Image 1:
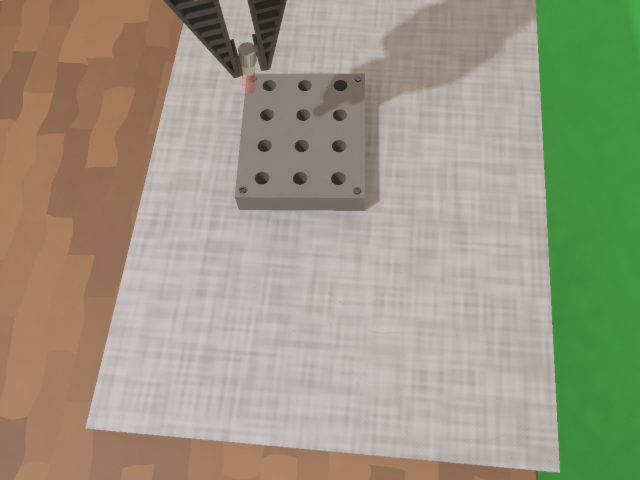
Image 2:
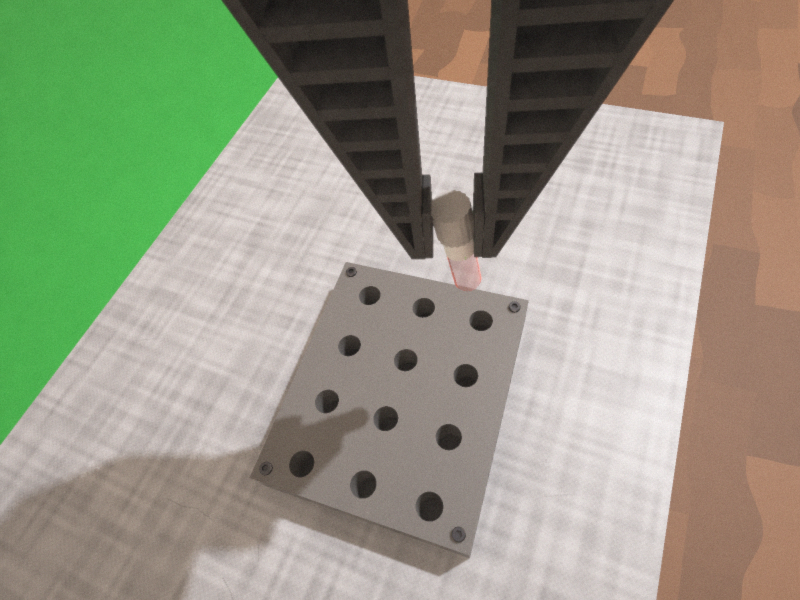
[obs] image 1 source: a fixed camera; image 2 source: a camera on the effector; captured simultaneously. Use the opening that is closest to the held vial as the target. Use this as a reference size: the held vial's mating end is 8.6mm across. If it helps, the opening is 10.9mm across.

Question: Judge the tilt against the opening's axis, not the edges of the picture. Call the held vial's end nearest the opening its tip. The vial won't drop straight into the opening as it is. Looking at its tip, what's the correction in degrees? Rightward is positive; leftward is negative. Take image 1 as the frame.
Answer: +6°

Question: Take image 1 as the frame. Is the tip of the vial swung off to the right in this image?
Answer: No.

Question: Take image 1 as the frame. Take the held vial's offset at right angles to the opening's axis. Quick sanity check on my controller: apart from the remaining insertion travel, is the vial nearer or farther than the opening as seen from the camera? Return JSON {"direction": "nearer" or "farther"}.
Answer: {"direction": "nearer"}

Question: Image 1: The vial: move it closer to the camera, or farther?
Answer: Farther
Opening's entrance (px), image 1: (264, 145)
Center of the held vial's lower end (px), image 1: (248, 88)
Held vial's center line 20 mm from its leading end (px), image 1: (248, 67)
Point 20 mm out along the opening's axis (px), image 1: (261, 130)
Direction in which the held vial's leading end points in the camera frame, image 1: [-0.08, 0.46, 0.89]
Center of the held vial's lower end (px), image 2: (468, 280)
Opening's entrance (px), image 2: (465, 375)
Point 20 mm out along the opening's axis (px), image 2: (464, 357)
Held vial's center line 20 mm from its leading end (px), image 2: (458, 244)
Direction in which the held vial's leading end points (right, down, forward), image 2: [0.24, 0.50, 0.83]
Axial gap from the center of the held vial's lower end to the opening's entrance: 73.6 mm
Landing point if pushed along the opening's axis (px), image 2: (470, 368)
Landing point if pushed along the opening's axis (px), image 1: (262, 149)

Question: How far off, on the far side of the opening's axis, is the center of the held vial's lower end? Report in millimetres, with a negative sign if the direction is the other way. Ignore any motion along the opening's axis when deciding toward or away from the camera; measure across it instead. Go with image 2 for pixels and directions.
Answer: 3.2

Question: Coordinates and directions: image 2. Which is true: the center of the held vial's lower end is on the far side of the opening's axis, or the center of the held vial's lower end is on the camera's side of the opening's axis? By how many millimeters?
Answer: 3.2 mm to the far side
